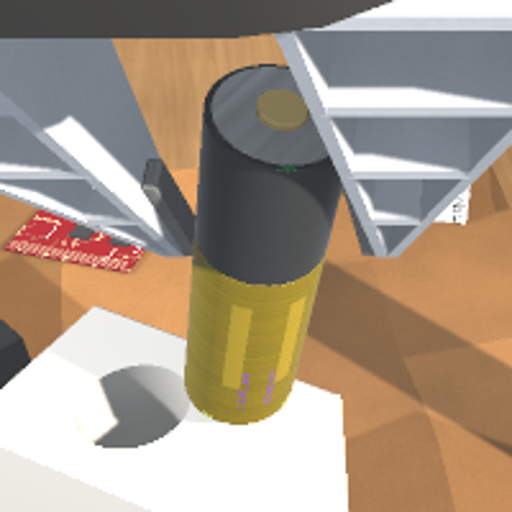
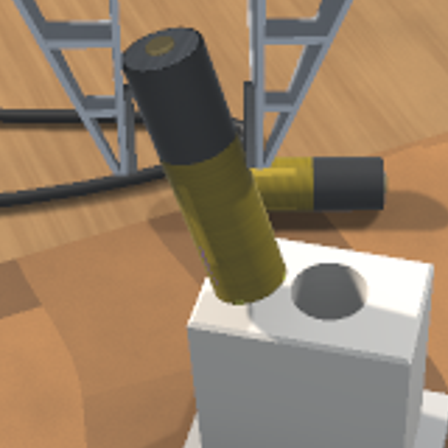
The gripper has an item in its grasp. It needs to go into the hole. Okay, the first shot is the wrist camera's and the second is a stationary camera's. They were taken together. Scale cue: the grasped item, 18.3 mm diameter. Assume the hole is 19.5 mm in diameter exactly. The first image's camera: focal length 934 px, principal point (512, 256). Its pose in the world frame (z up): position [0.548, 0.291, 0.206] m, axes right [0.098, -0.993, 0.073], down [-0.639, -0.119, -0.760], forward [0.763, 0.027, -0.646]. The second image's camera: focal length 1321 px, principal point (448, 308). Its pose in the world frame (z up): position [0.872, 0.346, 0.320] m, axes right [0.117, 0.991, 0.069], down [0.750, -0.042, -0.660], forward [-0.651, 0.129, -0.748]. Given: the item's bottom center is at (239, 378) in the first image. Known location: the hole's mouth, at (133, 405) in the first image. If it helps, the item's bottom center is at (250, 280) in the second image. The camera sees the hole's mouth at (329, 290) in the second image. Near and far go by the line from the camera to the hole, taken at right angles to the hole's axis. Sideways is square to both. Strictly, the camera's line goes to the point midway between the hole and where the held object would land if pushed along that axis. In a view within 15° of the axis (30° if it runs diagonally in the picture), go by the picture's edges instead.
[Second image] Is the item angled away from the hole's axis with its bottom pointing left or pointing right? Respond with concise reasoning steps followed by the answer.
Bottom at (250, 280)
50 mm back along its center line: (184, 108)
If it were straight, that would be at (240, 123)
The difference has a component of 58.1 px left
At about 4.69 px/mm, that's 58.1 / 4.69 = 12.4 mm
Its tail end leans asin(12.4 / 50) = 14° that way, so its bottom points right
=> Right

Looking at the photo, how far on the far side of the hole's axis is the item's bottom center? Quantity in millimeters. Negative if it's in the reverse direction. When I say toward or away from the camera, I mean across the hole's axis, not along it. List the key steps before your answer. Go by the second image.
The second image: bottom at (250, 280), hole at (329, 290)
The first image: bottom at (239, 378), hole at (133, 405)
Let g be the gap along the axis, d the offset away from the second image's camera, and s the offset to the right in the second image
s ≈ -19.2 mm
In the second image it looks 2.4 mm out along the axis: 0.67 g + 0.74 d + 0.03 s = 2.4
In the first image it looks -0.9 mm out along the axis: 0.68 g - 0.6 d + 0.41 s = -0.9
Solving: g = 7.7 mm, d = -2.9 mm
=> -2.9

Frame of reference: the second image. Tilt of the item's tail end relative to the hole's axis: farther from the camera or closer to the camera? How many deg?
Farther, 9°

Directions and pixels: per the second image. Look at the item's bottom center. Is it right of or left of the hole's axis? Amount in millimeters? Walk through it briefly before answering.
Bottom at (250, 280), hole at (329, 290)
Gap along the axis ≈ 7.7 mm
Pushed straight in, it lands at (252, 301)
Its miss has a component of 77.7 px left
Scale that way ≈ 4.05 px/mm
Offset = 77.7 / 4.05 = 19.2 mm
=> Left, 19.2 mm
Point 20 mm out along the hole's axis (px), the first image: (110, 325)
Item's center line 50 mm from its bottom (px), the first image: (269, 193)
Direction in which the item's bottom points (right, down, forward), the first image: [-0.30, 0.60, 0.75]
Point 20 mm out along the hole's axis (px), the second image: (329, 234)
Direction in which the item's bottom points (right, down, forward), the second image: [0.20, 0.74, 0.64]
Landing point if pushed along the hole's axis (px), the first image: (244, 407)
